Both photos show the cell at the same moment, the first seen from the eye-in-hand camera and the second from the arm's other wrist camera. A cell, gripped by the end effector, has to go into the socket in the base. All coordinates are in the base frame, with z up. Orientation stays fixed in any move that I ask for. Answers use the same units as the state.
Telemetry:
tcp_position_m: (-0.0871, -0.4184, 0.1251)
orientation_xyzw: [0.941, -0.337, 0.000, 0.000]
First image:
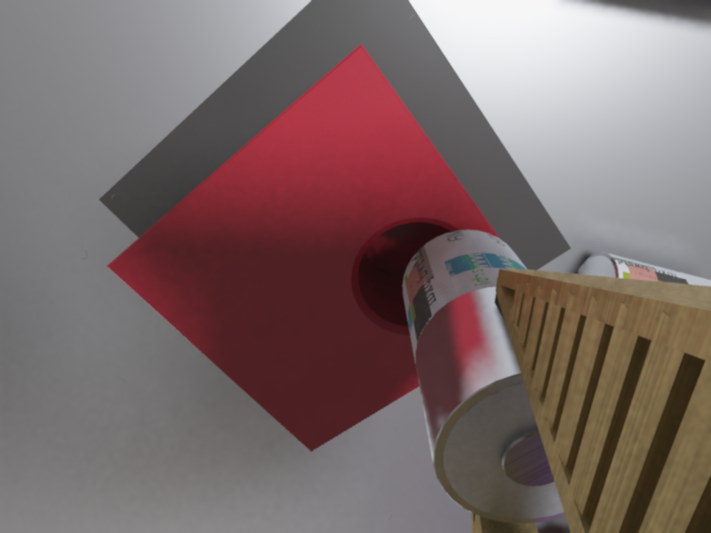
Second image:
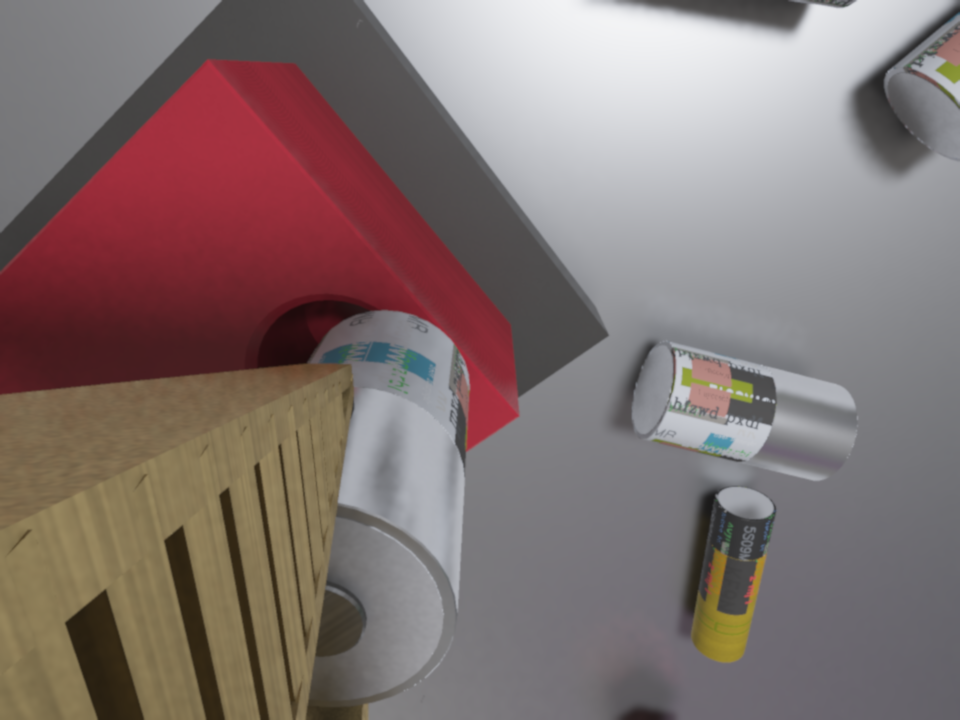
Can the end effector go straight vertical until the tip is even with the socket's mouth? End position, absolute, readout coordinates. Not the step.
(-0.0871, -0.4184, 0.1220)
